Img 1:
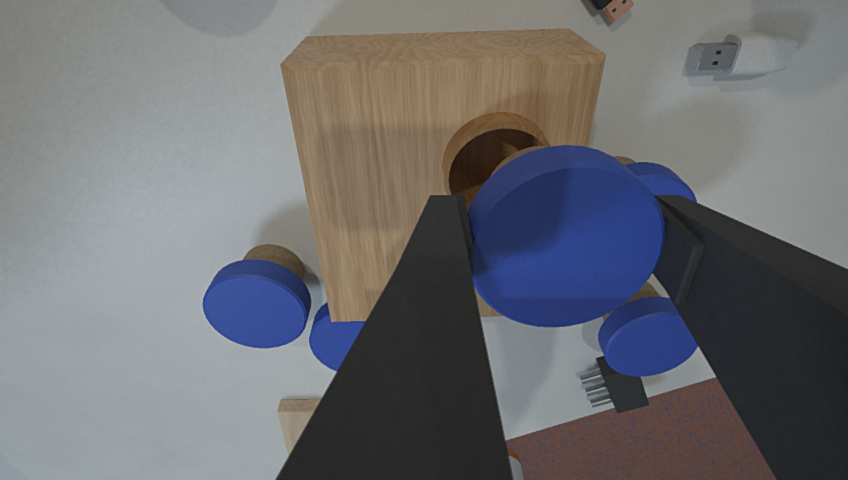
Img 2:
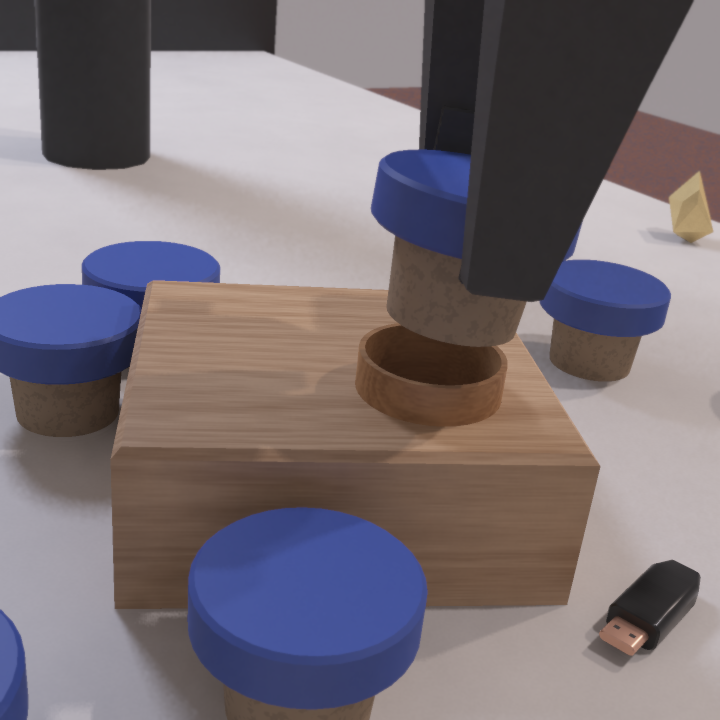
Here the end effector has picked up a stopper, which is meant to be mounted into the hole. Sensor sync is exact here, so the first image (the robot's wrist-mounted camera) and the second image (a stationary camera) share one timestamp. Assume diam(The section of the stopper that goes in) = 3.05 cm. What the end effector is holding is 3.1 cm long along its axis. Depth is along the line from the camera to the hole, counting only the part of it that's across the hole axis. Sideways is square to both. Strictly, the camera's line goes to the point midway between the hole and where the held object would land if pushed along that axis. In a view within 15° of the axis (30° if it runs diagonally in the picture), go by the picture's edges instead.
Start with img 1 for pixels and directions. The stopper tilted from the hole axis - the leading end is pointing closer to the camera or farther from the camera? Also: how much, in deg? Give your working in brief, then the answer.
If it were straight, the stopper would be seen about 33° from end-on
It's seen about 28° from end-on
Its rear end leans 33 - 28 = 5° closer to the camera, so its leading end points farther from the camera
So: 5° farther
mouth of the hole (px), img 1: [500, 178]
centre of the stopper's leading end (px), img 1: [535, 195]
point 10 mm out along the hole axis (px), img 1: [506, 194]
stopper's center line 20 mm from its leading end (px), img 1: [553, 230]
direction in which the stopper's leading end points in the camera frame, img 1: [0.00, -0.50, 0.87]
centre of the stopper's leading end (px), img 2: [450, 318]
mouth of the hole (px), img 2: [433, 353]
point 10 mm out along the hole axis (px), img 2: [438, 312]
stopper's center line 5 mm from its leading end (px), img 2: [455, 297]
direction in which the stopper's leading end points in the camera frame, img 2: [-0.17, 0.90, 0.41]
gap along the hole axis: 12.1 mm
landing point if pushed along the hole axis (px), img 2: [443, 368]
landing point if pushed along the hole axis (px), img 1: [526, 175]
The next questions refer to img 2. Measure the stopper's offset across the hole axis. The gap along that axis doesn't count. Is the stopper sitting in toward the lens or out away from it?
in
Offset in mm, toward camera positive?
7.3 mm
